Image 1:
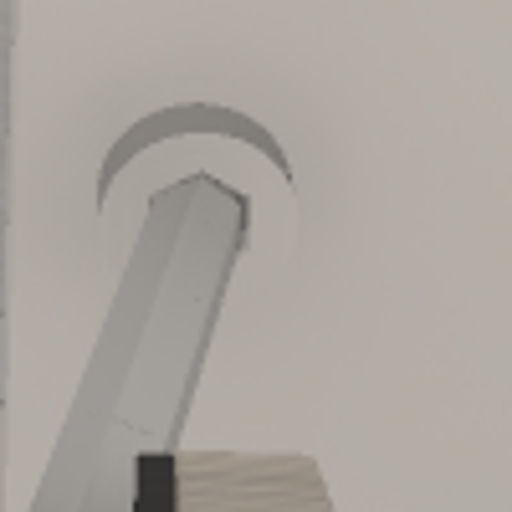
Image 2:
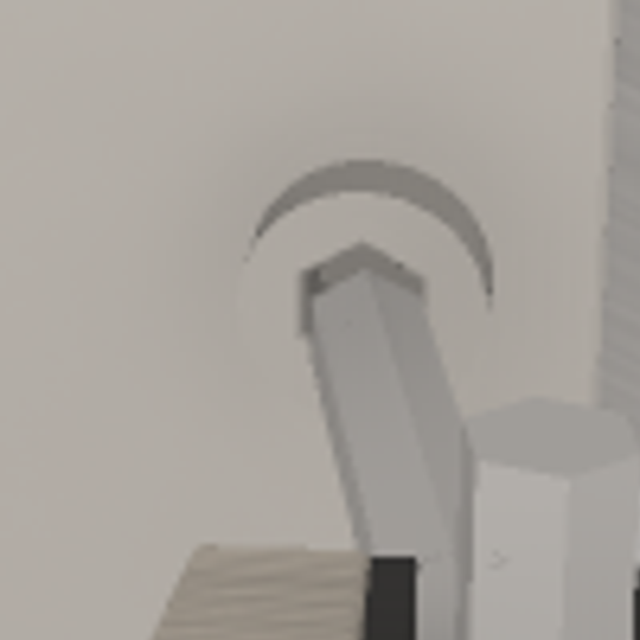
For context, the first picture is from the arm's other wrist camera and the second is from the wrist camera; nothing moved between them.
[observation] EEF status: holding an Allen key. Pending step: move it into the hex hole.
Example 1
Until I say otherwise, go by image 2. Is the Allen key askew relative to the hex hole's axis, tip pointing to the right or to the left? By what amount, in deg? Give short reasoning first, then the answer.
Tip at (364, 323)
30 mm back along its center line: (426, 539)
If it were straight, that would be at (312, 538)
The difference has a component of 111.0 px to the right
At about 18.33 px/mm, that's 111.0 / 18.33 = 6.1 mm
Its tail end leans asin(6.1 / 30) = 12° that way, so its tip points to the left
Answer: 12° left
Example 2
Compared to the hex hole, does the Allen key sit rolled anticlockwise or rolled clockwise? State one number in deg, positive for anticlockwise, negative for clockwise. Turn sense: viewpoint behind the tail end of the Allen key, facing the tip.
0
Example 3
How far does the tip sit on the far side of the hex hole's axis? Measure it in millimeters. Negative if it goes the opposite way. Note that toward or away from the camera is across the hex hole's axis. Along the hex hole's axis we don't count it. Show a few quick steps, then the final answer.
Image 2: tip at (364, 323), hex hole at (362, 309)
Image 1: tip at (197, 220), hex hole at (199, 224)
Let g be the gap along the axis, d the offset away from image 2's camera, and s the offset to the right in image 2
s ≈ 0.3 mm
In image 2 it looks 0.9 mm out along the axis: 0.4 g + 0.92 d = 0.9
In image 1 it looks -0.3 mm out along the axis: 0.44 g - 0.83 d - 0.34 s = -0.3
Solving: g = 0.8 mm, d = 0.6 mm
Answer: +0.6
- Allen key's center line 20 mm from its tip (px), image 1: (156, 336)
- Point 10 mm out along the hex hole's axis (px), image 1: (206, 281)
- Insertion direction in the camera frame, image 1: [-0.04, -0.44, 0.90]
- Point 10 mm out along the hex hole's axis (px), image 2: (346, 372)
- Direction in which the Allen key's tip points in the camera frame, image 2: [-0.20, -0.39, 0.90]
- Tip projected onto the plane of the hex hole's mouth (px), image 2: (365, 319)
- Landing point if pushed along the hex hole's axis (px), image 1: (197, 216)
